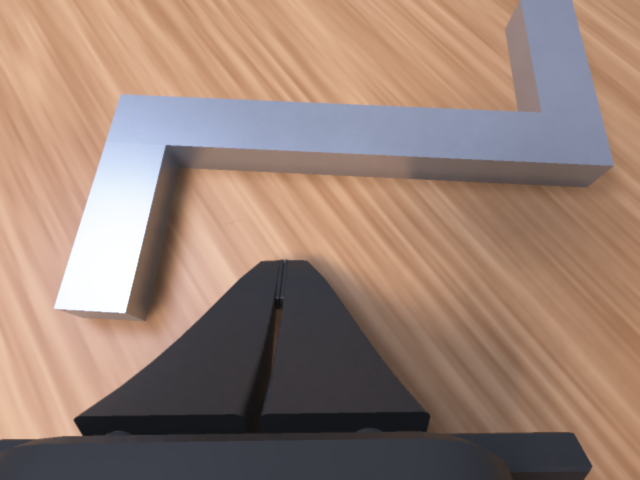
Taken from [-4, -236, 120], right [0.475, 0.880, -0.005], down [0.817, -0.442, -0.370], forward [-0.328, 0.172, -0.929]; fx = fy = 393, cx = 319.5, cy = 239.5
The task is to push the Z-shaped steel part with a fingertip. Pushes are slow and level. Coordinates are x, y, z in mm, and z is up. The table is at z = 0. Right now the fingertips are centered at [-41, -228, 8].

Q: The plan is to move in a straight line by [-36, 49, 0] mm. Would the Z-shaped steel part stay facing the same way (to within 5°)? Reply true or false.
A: true

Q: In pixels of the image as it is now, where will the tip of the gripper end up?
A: [364, 115]

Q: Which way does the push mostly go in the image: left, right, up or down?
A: up

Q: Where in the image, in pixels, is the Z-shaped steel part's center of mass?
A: [354, 141]

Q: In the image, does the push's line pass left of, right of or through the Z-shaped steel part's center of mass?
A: Through it
